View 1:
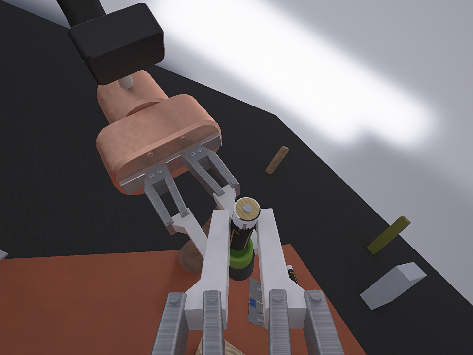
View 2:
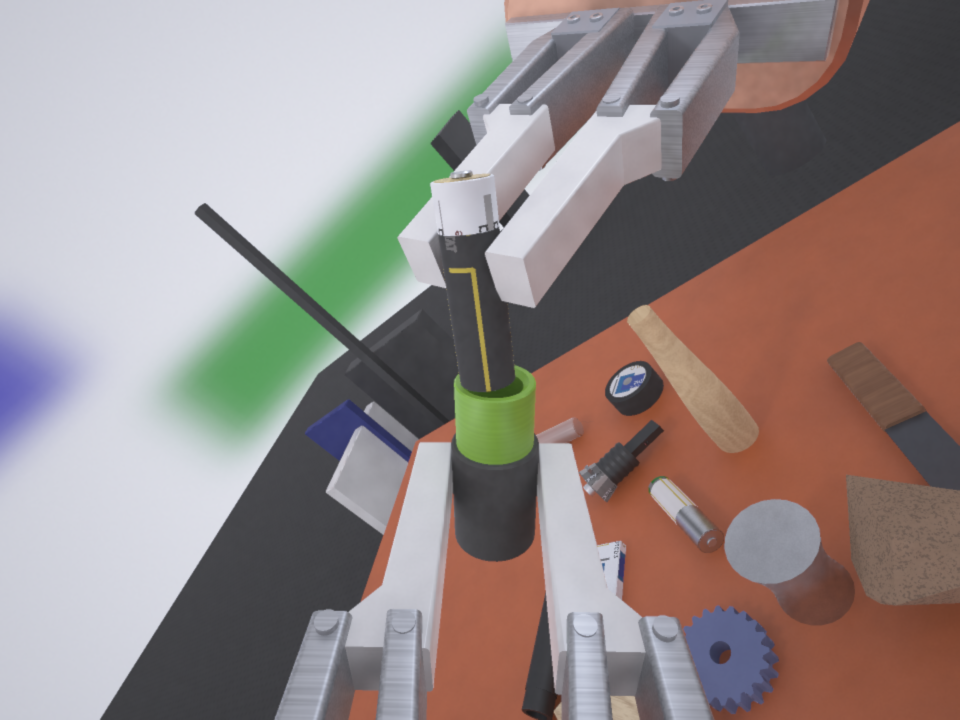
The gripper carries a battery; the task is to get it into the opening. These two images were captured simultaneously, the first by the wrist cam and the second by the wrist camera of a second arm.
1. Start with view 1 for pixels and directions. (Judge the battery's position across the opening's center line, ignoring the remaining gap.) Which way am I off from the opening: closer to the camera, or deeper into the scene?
Deeper into the scene.

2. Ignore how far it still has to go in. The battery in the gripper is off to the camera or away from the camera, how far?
Away from the camera, 3.2 mm.

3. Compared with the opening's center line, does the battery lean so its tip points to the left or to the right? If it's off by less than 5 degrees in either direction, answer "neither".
left
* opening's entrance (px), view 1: (237, 246)
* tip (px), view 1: (237, 240)
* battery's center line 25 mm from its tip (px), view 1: (241, 226)
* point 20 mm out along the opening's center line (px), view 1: (236, 235)
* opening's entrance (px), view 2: (494, 380)
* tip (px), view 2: (488, 380)
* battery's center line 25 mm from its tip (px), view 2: (475, 286)
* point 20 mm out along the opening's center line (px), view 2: (495, 309)
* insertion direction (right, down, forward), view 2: [0.01, 0.89, 0.45]
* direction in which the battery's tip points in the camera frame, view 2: [0.12, 0.92, 0.38]
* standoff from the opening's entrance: 1.5 mm
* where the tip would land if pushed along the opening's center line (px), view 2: (488, 385)
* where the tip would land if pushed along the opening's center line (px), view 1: (237, 241)
